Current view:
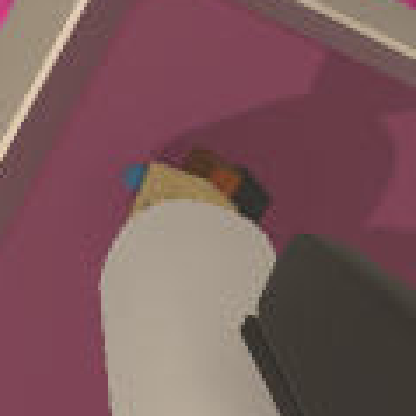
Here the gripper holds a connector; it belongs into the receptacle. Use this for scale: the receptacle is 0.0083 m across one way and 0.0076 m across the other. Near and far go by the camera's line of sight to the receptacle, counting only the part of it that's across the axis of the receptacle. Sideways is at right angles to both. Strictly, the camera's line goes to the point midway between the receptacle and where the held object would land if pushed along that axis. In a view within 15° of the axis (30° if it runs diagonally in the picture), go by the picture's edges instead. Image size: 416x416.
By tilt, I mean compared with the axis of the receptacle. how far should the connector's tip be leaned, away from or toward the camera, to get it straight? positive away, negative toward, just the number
-4°

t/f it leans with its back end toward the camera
true
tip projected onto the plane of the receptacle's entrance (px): (173, 215)
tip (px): (176, 222)
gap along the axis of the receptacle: 1.5 mm

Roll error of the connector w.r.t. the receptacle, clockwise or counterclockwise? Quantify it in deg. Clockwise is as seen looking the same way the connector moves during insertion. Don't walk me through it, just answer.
counterclockwise, 8°
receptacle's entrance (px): (210, 211)
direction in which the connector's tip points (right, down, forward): [0.10, -0.41, 0.91]

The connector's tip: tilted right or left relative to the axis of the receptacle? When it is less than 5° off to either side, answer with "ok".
ok

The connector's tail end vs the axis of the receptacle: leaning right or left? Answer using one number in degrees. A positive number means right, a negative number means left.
-4
